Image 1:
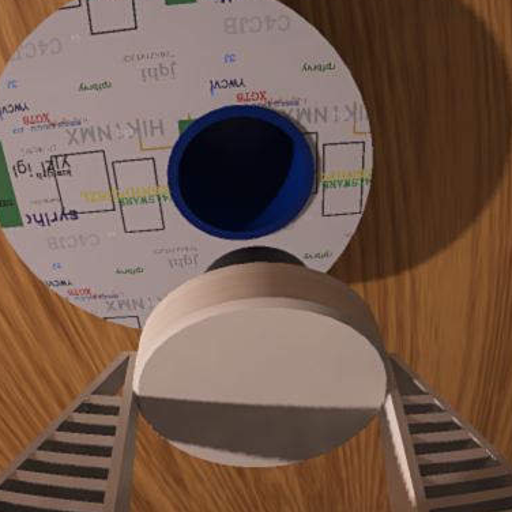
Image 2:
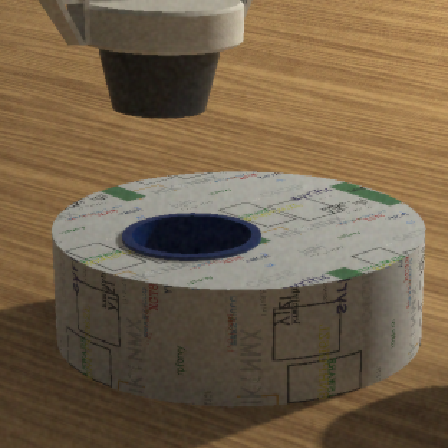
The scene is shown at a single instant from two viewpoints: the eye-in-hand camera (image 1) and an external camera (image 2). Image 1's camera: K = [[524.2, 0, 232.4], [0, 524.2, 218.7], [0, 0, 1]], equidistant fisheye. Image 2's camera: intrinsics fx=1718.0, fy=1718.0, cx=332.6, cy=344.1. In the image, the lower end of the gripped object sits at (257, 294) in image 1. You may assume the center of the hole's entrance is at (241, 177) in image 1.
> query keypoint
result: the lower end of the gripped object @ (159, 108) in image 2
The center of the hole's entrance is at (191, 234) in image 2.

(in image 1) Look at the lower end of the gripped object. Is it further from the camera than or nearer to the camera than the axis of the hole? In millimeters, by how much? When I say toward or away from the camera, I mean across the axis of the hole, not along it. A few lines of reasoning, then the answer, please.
Image 1: leading end at (257, 294), hole at (241, 177)
Image 2: leading end at (159, 108), hole at (191, 234)
Let g be the gap along the axis, d the offset away from image 1's camera, and s the offset to the right in image 1
s ≈ -0.3 mm
In image 1 it looks 24.0 mm out along the axis: 0.43 g + 0.9 d = 24.0
In image 2 it looks 32.5 mm out along the axis: 0.95 g + 0.23 d - 0.22 s = 32.5
Solving: g = 31.3 mm, d = 11.7 mm
=> 11.7 mm further
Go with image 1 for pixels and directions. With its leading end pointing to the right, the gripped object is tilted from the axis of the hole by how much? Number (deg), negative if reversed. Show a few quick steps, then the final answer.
Leading end at (257, 294)
20 mm back along its center line: (261, 366)
If it were straight, that would be at (266, 364)
The difference has a component of 5.7 px to the left
At about 5.75 px/mm, that's 5.7 / 5.75 = 1.0 mm
Its back end leans asin(1.0 / 20) = 3° that way, so its leading end points to the right
=> 3
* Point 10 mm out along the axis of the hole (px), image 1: (244, 195)
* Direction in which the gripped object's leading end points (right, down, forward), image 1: [0.00, -0.51, 0.86]
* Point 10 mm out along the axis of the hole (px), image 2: (191, 197)
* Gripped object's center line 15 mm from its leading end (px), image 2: (159, 50)
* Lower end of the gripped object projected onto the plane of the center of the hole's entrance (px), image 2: (161, 224)
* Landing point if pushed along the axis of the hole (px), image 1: (246, 218)
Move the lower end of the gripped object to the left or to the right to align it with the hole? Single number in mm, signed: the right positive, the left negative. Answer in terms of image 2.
7.8
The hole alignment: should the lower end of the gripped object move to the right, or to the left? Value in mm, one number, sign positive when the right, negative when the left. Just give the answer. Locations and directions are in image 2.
7.8
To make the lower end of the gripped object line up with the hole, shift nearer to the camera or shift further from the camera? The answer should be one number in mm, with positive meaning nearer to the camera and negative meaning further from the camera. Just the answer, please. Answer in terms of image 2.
8.8
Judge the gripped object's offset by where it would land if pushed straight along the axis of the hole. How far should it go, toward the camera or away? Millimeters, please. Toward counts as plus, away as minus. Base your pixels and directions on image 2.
+8.8 mm
